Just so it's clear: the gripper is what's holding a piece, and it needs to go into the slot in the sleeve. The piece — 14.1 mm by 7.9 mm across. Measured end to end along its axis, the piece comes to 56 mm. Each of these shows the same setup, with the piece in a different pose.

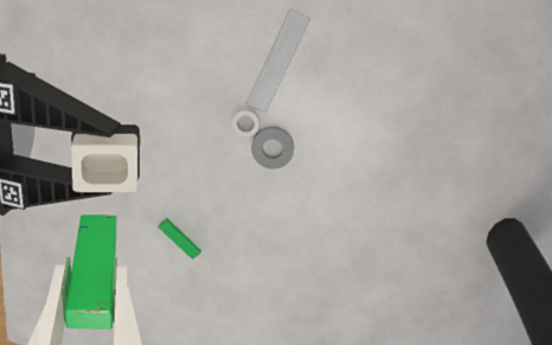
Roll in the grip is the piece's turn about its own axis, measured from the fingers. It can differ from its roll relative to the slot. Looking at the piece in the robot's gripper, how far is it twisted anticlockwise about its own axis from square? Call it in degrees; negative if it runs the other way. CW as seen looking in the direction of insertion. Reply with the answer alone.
0
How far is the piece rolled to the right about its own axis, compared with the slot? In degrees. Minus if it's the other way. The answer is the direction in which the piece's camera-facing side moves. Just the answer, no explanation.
0
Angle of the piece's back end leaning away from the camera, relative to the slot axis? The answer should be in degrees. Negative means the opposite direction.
0
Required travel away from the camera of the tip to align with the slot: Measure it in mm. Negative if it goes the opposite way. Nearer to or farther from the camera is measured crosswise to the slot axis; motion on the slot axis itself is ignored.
0.0
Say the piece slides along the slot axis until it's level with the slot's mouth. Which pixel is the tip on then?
(104, 169)

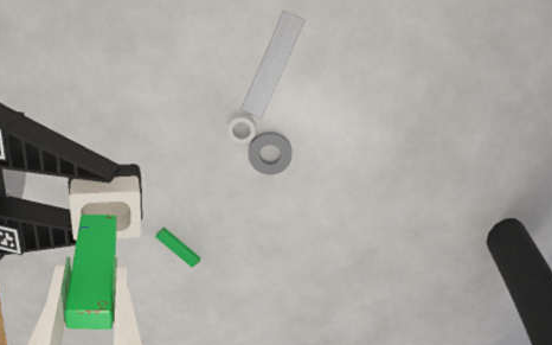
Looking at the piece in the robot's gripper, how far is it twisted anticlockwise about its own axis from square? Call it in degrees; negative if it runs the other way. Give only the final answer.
0
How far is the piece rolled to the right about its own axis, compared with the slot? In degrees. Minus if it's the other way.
+2
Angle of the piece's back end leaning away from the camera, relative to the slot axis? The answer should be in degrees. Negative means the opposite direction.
-1
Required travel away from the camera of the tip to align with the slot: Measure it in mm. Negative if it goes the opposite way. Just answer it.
+12.8
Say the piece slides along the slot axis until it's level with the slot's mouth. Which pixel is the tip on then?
(99, 192)

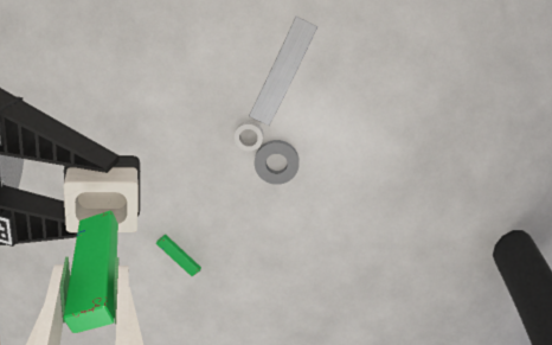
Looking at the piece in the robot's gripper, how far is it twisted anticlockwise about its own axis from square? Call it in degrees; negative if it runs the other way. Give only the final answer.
+21
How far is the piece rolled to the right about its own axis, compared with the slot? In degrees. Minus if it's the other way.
-21
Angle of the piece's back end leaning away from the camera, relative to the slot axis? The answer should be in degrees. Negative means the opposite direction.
0
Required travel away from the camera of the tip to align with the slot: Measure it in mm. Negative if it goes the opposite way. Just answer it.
+3.6
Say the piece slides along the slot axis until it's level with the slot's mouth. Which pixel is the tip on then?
(100, 201)

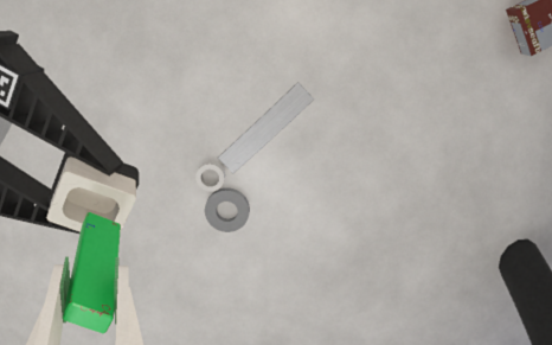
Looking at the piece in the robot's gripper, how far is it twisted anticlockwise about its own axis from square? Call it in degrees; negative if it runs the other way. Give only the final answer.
-23
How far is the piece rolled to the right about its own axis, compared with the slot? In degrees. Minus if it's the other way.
+1
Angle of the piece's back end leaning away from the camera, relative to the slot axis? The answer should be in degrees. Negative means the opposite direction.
-2
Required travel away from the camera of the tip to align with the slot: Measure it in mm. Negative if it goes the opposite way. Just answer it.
-1.3
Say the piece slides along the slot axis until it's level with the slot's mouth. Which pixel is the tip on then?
(102, 213)
